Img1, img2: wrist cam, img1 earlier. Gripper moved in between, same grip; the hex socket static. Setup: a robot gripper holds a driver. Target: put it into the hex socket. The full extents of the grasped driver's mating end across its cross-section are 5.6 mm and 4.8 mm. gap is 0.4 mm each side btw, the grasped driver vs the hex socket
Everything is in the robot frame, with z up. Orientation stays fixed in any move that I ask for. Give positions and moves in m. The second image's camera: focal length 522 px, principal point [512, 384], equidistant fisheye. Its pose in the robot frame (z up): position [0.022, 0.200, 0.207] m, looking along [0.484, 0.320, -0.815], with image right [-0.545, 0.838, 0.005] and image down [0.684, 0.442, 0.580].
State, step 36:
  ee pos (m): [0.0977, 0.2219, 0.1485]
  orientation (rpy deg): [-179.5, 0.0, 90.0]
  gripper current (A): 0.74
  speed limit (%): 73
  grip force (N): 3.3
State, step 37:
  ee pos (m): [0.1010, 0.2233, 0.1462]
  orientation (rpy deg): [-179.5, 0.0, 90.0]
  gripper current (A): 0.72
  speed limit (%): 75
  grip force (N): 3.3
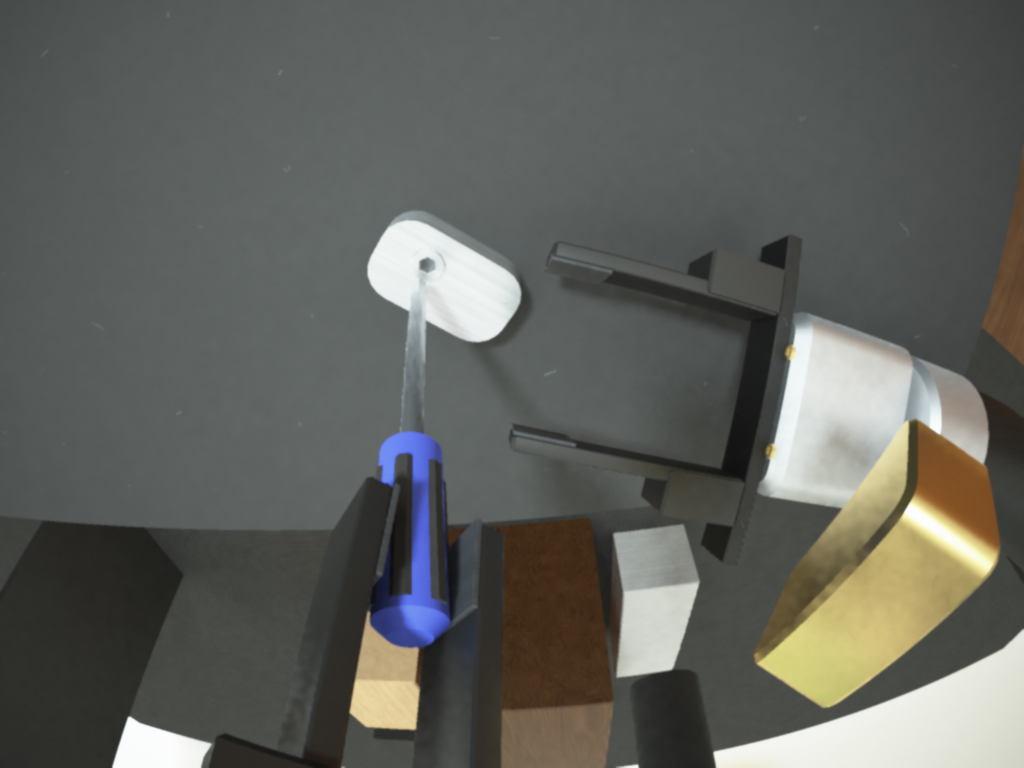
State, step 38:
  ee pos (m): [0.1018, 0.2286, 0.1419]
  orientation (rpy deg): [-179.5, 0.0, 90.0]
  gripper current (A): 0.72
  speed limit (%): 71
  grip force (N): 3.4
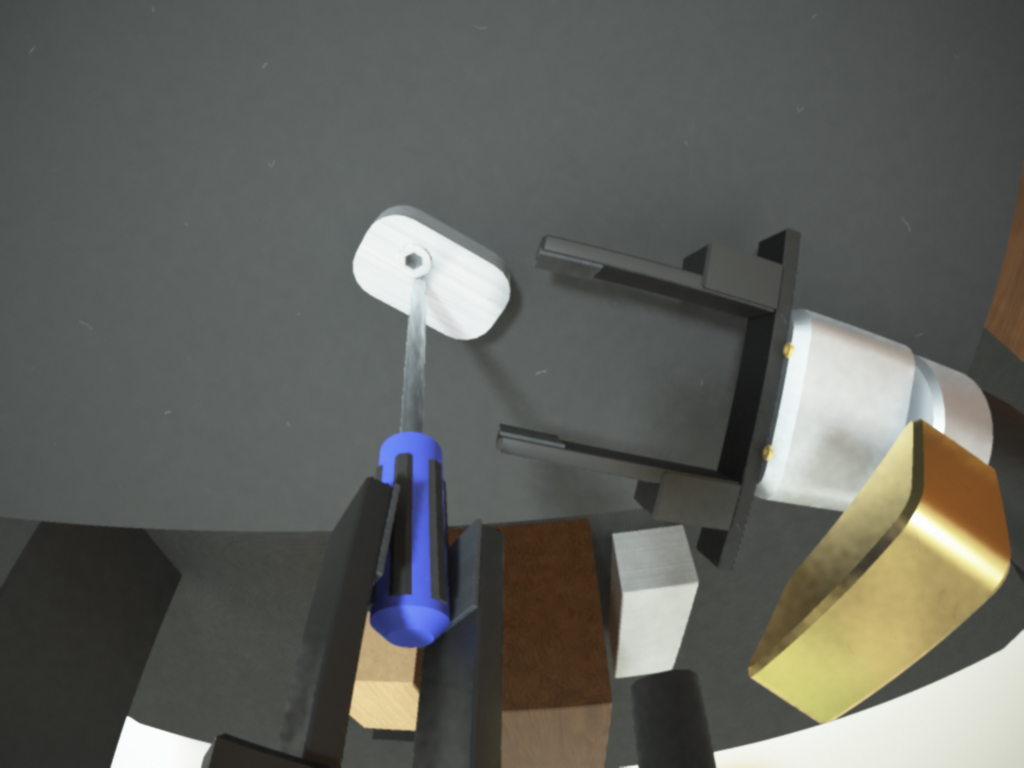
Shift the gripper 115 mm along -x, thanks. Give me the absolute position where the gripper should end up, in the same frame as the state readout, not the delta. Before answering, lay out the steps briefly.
Now at [0.1018, 0.2286, 0.1419]
Move by [-0.1150, 0.0000, 0.0000]
x: 0.1018 - 0.1150 = -0.0132
y: 0.2286 + 0.0000 = 0.2286
z: 0.1419 + 0.0000 = 0.1419
So: [-0.0132, 0.2286, 0.1419]

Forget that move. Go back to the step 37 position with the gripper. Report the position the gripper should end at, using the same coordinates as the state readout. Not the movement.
[0.1010, 0.2233, 0.1462]
